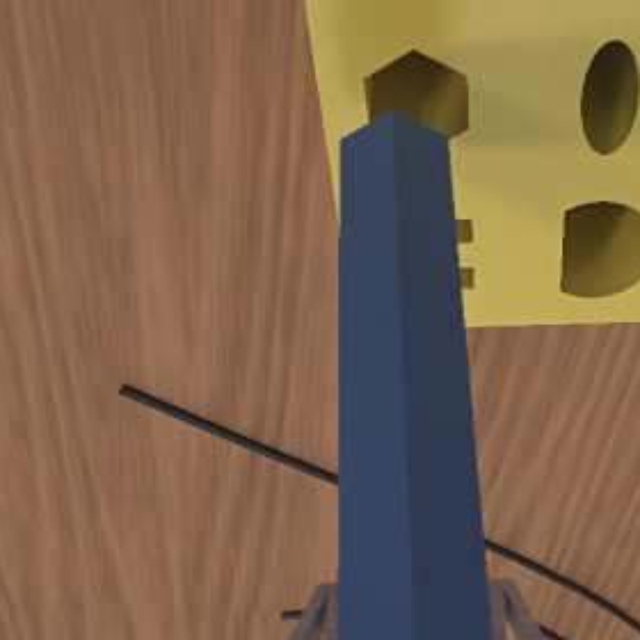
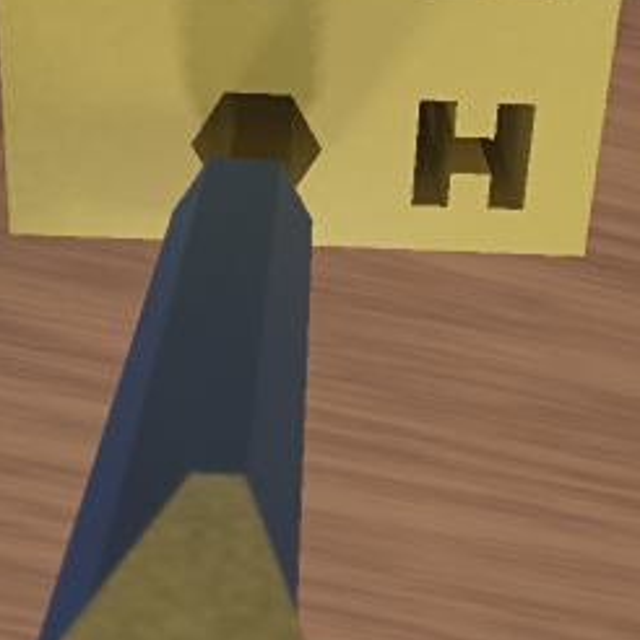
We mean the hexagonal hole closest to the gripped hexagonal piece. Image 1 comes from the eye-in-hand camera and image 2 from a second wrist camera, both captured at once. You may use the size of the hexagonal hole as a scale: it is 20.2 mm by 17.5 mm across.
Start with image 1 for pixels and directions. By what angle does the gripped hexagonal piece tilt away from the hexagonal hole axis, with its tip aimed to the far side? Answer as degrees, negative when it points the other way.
1
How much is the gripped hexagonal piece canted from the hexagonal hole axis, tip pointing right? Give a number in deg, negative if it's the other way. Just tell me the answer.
-2
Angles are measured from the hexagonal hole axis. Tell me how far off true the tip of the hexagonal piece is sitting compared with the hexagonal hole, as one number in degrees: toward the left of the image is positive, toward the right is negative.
2°
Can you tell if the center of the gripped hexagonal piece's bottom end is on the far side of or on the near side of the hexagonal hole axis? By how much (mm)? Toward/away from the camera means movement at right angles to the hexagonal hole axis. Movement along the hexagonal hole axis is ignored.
Near side, 1 mm
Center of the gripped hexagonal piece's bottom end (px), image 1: [395, 165]
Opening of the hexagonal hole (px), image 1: [417, 104]
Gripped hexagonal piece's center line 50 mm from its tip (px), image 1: [405, 391]
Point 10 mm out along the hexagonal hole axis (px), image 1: [417, 140]
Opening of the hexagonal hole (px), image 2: [256, 147]
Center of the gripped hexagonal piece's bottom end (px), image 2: [242, 216]
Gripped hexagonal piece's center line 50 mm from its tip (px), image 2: [210, 399]
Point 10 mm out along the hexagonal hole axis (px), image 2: [253, 172]
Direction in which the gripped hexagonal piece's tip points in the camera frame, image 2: [0.01, -0.36, 0.93]
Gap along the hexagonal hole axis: 18 mm
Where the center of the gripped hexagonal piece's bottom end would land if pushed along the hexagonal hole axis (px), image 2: [249, 167]
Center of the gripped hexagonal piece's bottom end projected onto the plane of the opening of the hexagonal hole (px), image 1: [397, 99]
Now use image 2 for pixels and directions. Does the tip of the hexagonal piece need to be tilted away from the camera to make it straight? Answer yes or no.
no
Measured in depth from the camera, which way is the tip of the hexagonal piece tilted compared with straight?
Away from the camera
